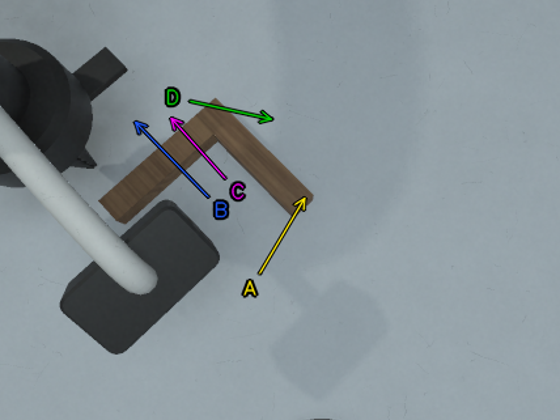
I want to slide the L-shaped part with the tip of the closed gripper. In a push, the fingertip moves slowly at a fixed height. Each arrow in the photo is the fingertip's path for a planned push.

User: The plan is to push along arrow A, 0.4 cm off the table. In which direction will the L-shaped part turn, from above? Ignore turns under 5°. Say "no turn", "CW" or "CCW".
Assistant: CCW
